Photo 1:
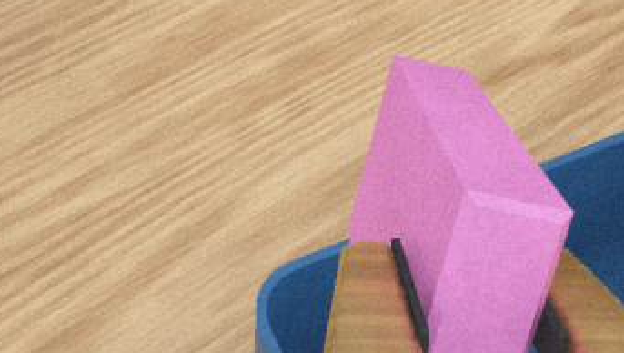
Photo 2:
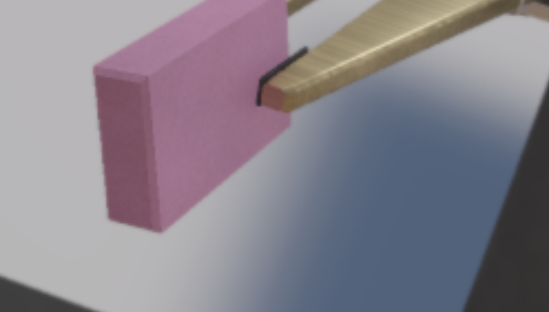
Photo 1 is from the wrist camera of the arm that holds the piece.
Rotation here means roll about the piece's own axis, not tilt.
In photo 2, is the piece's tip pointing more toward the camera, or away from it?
toward
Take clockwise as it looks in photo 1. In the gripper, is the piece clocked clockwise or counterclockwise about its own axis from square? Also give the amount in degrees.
12° clockwise
